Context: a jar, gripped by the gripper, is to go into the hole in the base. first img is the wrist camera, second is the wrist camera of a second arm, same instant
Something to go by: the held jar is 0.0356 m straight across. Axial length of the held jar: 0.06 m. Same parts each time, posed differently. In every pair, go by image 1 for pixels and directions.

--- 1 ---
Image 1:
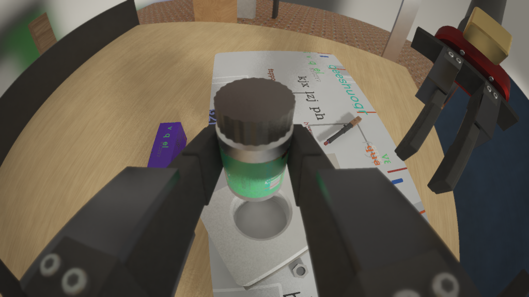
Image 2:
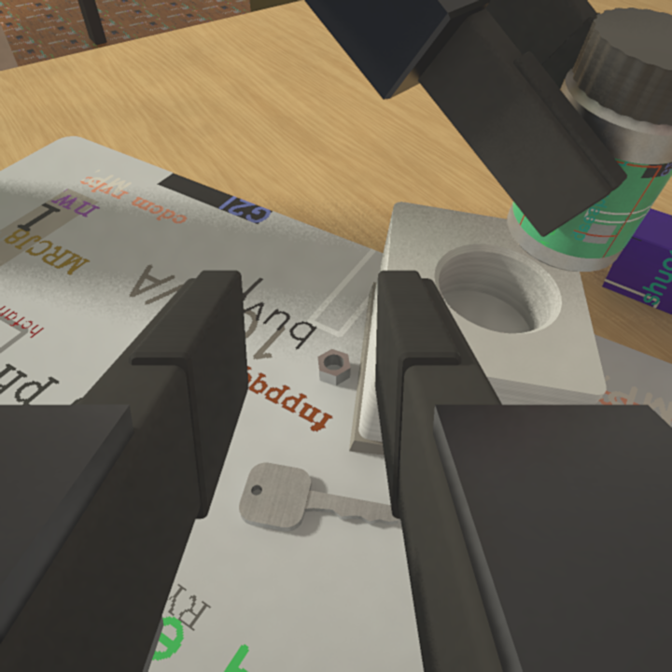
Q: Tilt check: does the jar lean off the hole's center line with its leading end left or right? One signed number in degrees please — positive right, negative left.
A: -2

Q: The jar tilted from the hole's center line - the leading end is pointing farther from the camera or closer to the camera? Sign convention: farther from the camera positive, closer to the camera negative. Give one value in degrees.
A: -1

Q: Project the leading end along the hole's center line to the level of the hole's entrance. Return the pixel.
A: [256, 197]

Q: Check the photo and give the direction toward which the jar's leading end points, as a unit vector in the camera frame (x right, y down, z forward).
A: [-0.04, 0.67, 0.74]

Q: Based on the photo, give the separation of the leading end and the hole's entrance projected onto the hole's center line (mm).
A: 26.9 mm

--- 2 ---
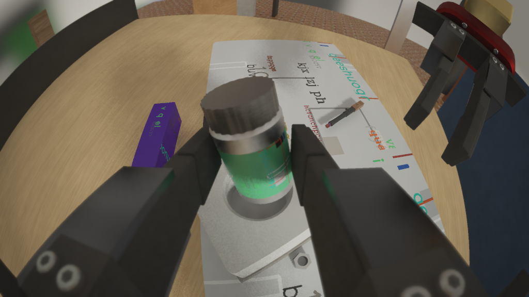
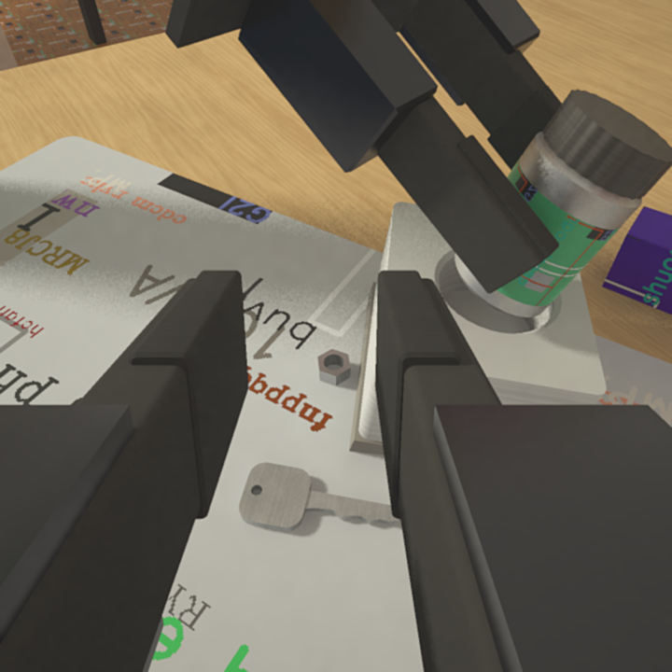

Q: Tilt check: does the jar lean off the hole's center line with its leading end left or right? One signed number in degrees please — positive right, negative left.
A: 12

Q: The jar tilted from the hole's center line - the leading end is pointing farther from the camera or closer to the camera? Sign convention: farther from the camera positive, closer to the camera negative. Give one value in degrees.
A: -11

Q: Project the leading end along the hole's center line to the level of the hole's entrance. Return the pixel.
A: [265, 186]

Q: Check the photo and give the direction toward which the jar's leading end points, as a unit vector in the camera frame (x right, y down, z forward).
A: [0.22, 0.76, 0.61]

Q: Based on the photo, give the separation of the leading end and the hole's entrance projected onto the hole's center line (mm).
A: 5.6 mm

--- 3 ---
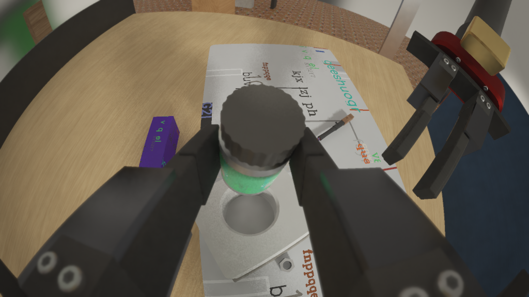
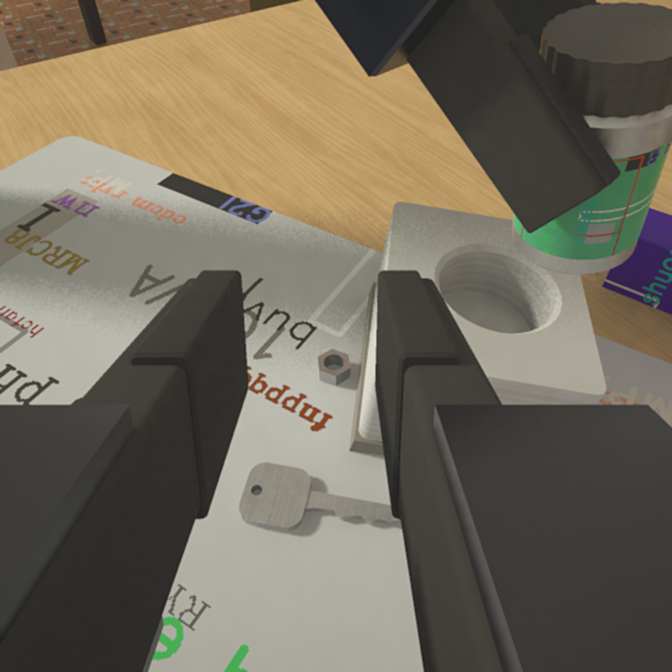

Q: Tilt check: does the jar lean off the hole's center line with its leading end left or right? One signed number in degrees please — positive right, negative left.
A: -7

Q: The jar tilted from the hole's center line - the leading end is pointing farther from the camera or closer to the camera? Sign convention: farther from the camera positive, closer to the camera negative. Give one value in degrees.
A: 11

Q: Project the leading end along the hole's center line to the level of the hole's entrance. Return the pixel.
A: [249, 189]

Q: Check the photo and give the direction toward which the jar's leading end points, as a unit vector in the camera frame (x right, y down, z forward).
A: [-0.18, 0.45, 0.88]

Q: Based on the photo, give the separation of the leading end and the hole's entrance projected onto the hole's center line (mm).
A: 29.6 mm

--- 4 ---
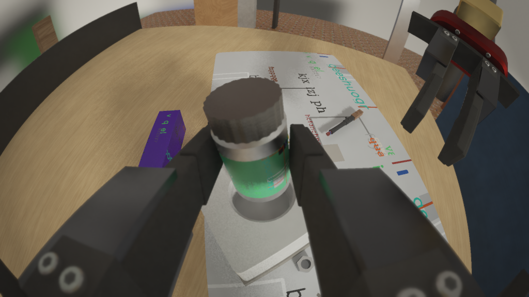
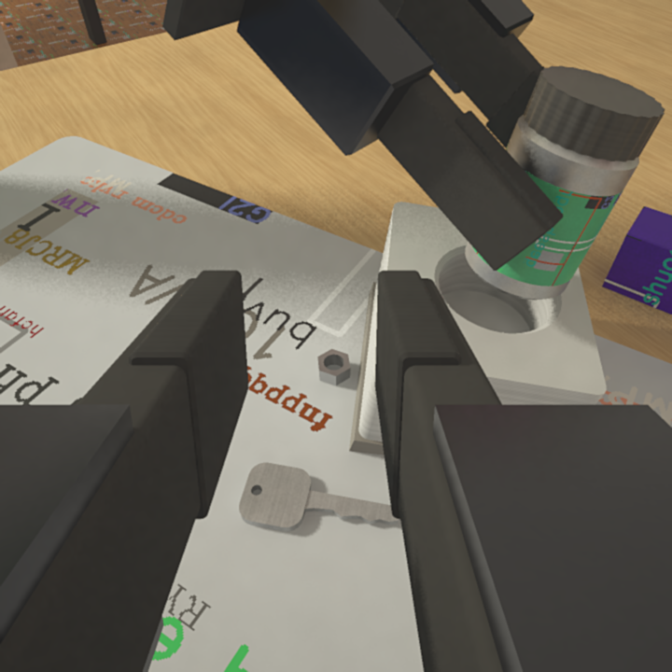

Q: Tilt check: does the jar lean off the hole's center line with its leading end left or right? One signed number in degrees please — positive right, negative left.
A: 8

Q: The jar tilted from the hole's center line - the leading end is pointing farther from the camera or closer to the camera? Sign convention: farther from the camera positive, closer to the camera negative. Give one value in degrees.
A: 0

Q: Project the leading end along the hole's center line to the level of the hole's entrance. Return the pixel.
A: [262, 187]

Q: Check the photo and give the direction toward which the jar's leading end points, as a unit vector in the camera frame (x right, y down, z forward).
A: [0.13, 0.69, 0.71]

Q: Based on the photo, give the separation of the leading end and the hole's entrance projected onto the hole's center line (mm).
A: 9.6 mm

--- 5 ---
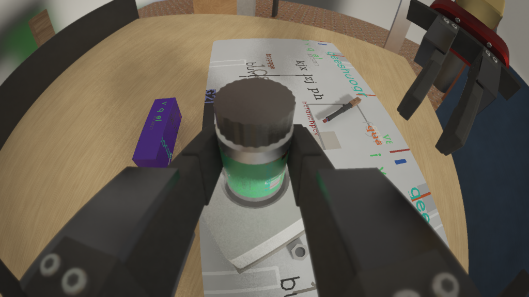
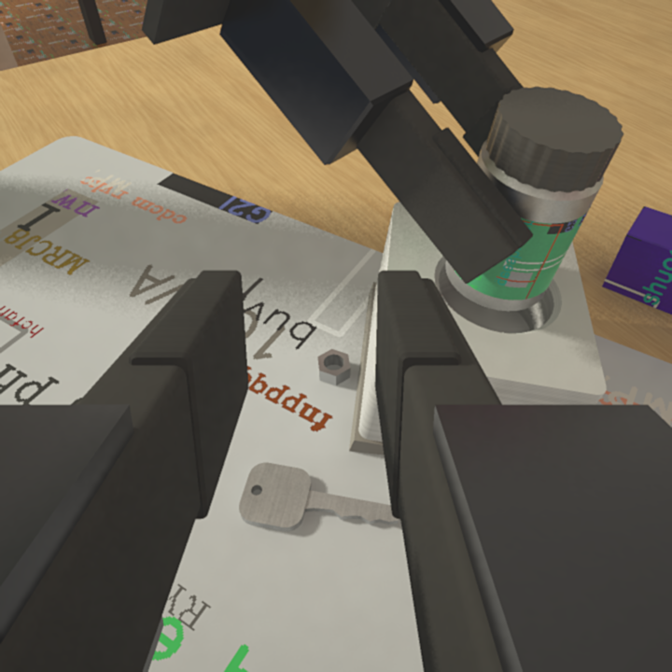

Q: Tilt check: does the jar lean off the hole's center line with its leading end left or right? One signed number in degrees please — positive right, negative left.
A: -2

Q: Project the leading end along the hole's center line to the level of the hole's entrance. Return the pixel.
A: [254, 179]

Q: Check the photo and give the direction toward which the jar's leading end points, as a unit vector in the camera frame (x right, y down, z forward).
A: [-0.04, 0.65, 0.76]

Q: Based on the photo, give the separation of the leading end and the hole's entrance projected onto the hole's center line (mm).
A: 2.5 mm

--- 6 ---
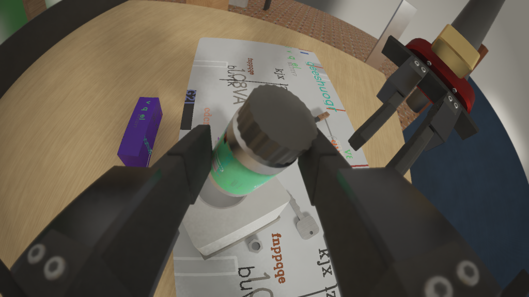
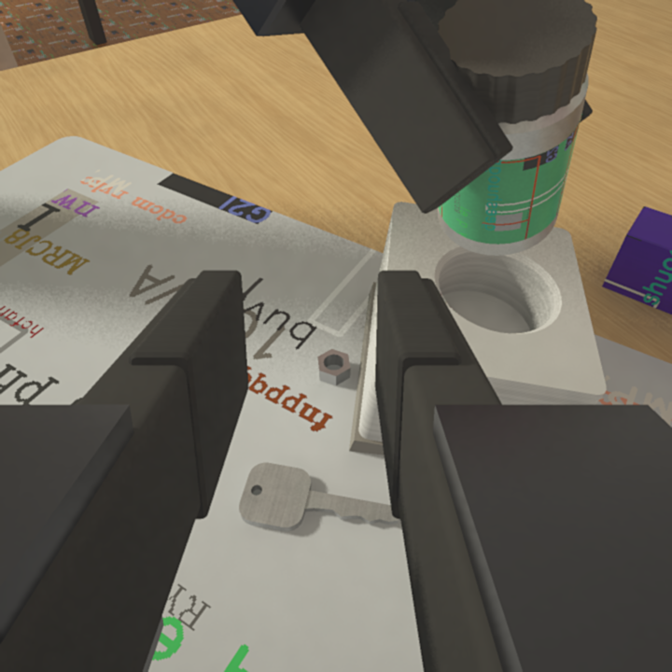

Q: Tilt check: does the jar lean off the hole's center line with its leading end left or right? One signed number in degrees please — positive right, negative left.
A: -18

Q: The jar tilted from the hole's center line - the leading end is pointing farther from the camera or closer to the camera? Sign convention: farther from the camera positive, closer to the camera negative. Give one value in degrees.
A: 7

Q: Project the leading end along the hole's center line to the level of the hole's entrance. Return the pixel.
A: [231, 191]

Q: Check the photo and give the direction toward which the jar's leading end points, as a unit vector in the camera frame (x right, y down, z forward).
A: [-0.48, 0.47, 0.74]

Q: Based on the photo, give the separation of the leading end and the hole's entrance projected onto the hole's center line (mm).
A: 31.4 mm
